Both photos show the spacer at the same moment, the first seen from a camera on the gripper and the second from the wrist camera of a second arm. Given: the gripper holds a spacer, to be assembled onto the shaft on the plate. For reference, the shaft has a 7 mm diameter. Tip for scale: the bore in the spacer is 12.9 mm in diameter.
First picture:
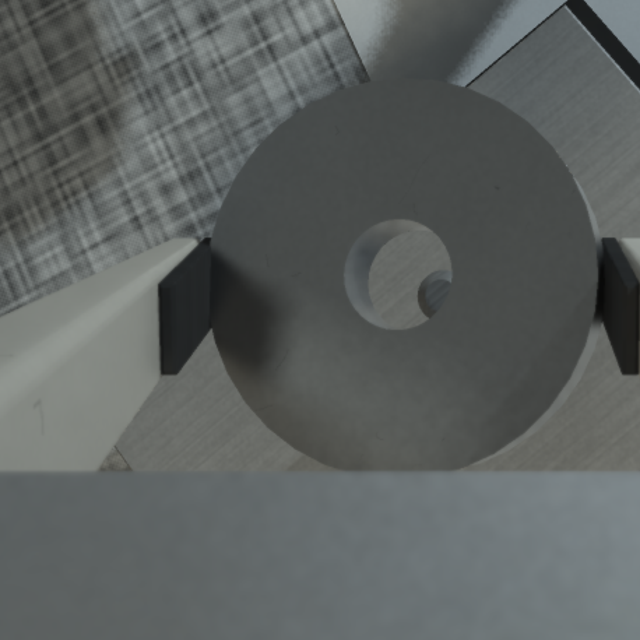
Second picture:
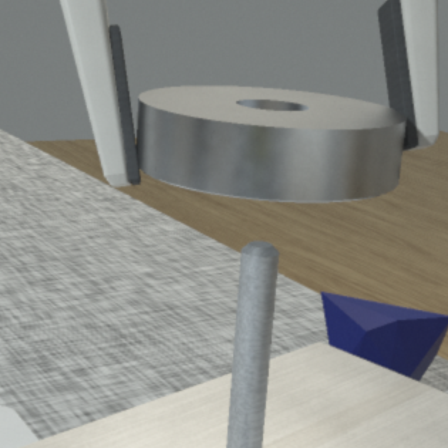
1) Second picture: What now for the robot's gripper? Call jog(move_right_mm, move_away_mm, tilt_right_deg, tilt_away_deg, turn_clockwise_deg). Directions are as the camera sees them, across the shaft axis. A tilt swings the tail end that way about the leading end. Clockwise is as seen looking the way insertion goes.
jog(-0.1, 0.8, 0, 0, 0)
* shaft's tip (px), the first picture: [440, 295]
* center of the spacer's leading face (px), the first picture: [418, 281]
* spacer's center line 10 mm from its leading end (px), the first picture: [400, 275]
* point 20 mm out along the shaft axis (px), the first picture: [408, 284]
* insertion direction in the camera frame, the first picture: [0.18, 0.16, 0.97]
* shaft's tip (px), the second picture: [260, 244]
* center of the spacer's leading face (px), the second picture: [267, 170]
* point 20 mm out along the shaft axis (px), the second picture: [269, 136]
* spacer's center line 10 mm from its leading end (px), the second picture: [272, 114]
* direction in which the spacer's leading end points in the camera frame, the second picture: [-0.08, 0.96, 0.29]
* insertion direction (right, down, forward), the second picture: [-0.08, 0.96, 0.28]
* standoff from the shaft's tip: 14 mm
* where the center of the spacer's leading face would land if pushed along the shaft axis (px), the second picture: [261, 245]
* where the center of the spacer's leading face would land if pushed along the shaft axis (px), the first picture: [440, 289]
